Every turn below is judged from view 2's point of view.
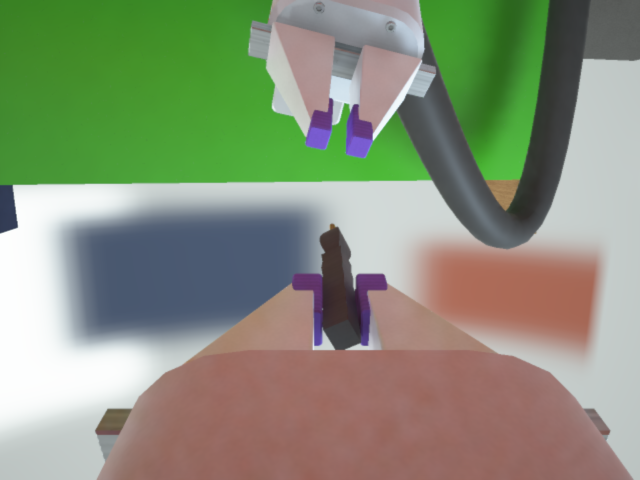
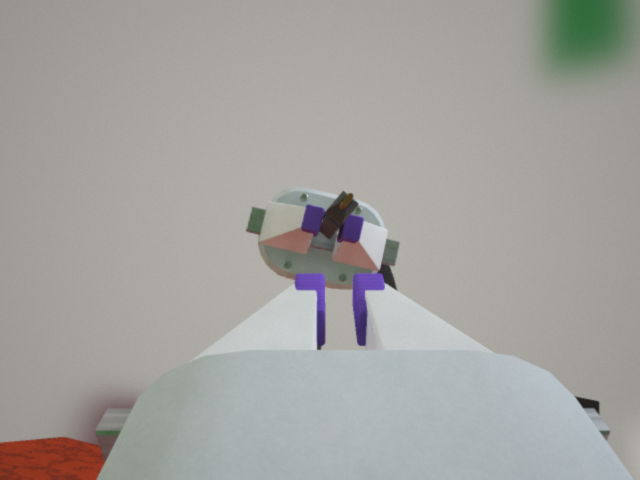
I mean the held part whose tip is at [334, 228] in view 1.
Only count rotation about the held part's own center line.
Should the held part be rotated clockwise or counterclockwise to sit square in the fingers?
counterclockwise
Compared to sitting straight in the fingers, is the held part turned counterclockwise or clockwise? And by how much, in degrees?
clockwise, 27.0°
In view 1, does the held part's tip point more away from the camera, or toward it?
away
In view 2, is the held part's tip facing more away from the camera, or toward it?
toward
